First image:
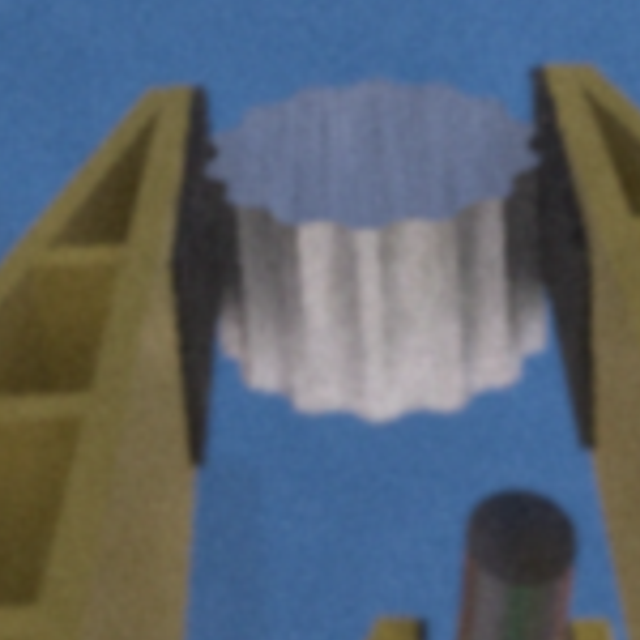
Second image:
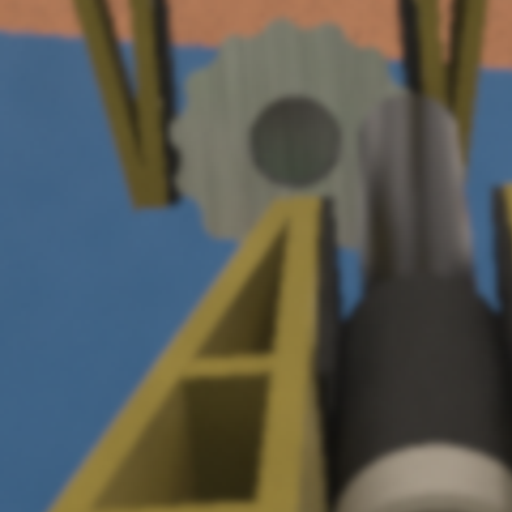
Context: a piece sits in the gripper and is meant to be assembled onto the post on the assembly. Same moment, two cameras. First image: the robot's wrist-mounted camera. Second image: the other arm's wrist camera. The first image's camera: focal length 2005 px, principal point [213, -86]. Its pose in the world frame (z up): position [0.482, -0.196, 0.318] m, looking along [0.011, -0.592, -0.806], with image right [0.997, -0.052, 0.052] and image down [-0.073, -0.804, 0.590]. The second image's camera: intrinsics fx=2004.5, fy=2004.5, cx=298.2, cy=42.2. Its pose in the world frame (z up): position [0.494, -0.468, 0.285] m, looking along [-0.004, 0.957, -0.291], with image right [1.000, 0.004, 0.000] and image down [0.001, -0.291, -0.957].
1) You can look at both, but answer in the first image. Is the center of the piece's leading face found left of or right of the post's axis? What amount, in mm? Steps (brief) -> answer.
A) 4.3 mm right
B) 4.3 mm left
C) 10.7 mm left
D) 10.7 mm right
Leading end at [382, 326], post at [521, 536]
Gap along the axis ≈ 15.7 mm
Pushed straight on, it lands at [377, 464]
Its miss has a component of 149.5 px left
Scale that way ≈ 14.01 px/mm
Offset = 149.5 / 14.01 = 10.7 mm
=> C
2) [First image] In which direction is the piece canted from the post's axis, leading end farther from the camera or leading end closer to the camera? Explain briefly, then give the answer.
If it were straight, the piece would be seen about 39° from end-on
It's seen about 59° from end-on
Its tail end leans 59 - 39 = 20° farther from the camera, so its leading end points closer to the camera
=> Closer
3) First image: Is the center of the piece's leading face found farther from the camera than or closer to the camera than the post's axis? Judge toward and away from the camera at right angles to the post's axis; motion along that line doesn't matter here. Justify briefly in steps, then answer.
The first image: leading end at [382, 326], post at [521, 536]
The second image: leading end at [295, 142], post at [408, 140]
Let g be the gap along the axis, d the offset away from the first image's camera, and s the offset to the right in the first image
s ≈ -10.7 mm
In the first image it looks 12.1 mm out along the axis: 0.56 g + 0.83 d + 0.05 s = 12.1
In the second image it looks 0.5 mm out along the axis: 0.39 g - 0.91 d + 0.12 s = 0.5
Solving: g = 15.6 mm, d = 4.7 mm
=> Farther
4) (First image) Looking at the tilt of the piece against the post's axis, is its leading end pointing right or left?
Right
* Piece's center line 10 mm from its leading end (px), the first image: [374, 195]
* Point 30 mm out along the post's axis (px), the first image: [555, 254]
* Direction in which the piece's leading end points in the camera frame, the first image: [0.08, 0.94, 0.33]
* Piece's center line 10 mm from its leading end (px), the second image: [294, 137]
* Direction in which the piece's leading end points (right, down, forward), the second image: [0.01, 0.00, -1.00]
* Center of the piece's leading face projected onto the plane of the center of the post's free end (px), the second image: [290, 216]
